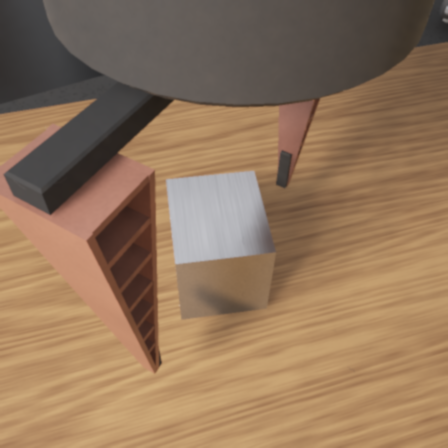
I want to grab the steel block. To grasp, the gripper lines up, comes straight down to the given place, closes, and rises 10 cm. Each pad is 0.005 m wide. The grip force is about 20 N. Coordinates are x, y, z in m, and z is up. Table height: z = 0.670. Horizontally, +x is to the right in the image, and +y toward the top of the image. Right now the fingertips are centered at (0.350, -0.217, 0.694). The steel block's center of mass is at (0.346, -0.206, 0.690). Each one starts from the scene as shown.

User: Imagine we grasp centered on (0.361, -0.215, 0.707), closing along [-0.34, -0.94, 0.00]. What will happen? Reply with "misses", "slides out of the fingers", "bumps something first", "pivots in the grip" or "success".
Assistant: slides out of the fingers

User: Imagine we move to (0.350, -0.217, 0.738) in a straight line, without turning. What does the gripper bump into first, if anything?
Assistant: Nothing

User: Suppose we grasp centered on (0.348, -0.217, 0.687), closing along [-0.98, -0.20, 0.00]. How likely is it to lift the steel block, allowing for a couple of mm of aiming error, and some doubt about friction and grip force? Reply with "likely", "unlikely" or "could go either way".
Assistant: likely

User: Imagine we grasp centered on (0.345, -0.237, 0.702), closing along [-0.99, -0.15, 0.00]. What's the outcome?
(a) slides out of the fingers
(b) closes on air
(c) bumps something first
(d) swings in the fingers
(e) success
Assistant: b

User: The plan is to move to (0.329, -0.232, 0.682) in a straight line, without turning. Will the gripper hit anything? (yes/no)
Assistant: yes

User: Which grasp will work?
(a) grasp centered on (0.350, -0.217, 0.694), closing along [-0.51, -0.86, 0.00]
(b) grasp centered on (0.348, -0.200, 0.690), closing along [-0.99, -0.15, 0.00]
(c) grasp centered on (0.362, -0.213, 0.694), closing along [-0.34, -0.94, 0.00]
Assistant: (b)
